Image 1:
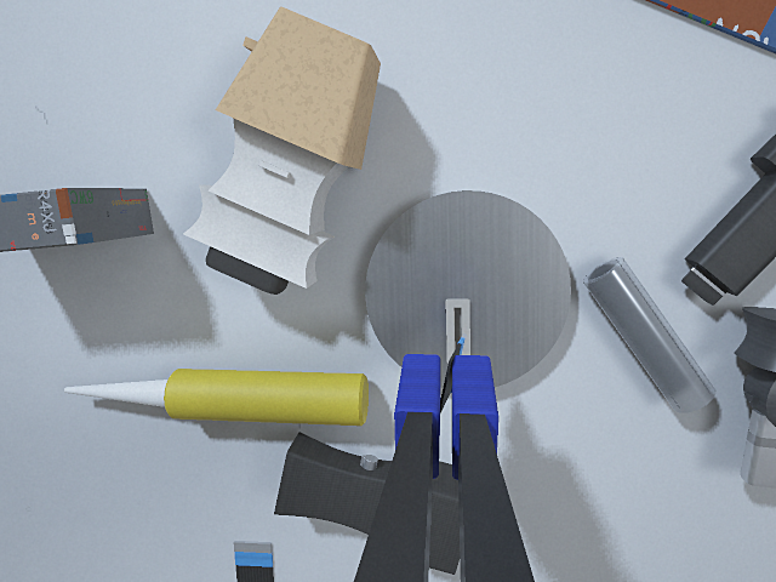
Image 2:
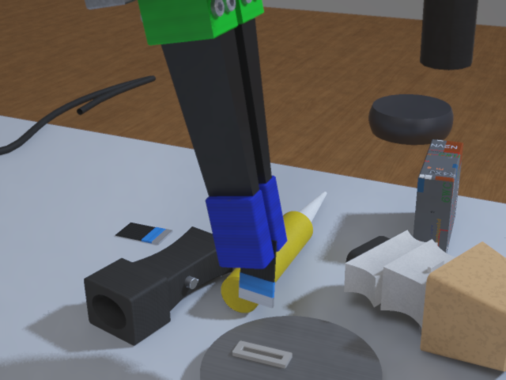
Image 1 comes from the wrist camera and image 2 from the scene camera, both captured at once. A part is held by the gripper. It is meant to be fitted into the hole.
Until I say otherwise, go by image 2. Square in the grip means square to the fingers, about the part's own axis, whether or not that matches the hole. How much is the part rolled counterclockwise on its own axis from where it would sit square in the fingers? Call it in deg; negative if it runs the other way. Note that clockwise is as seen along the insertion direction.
-11
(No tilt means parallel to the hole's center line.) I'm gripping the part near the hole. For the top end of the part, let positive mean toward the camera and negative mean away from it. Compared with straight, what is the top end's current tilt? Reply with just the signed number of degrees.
-9
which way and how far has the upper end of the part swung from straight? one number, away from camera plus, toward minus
+9°
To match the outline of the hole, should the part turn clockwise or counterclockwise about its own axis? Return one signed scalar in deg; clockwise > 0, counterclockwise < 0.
-13
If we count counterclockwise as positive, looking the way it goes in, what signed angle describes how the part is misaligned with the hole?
-13°
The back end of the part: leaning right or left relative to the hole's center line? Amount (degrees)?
3 degrees right
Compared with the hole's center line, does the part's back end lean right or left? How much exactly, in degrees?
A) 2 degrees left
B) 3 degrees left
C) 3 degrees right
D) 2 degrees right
C
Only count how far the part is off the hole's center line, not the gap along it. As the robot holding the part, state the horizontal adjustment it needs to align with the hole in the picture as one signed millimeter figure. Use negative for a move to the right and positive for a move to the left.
-2.1 mm
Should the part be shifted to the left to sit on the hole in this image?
No
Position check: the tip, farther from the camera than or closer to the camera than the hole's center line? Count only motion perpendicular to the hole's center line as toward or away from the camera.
Farther
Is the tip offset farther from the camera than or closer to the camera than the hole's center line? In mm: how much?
0.8 mm farther
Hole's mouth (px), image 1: x=458, y=331
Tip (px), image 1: x=459, y=357
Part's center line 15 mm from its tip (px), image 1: x=451, y=374
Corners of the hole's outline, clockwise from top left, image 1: x=454, y=308, x=461, y=308, x=462, y=355, x=455, y=355
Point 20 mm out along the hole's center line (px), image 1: x=459, y=348
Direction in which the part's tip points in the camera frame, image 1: [0.28, -0.18, 0.94]
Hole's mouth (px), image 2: x=262, y=352
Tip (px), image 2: x=255, y=302
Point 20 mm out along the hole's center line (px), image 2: x=261, y=308
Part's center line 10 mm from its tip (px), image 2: x=257, y=277
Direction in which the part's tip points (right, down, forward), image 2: [-0.04, 0.96, 0.27]
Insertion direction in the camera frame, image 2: [0.02, 0.91, 0.42]
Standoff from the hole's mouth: 22.2 mm
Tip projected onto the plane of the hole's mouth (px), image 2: x=256, y=351
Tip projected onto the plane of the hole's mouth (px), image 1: x=458, y=338
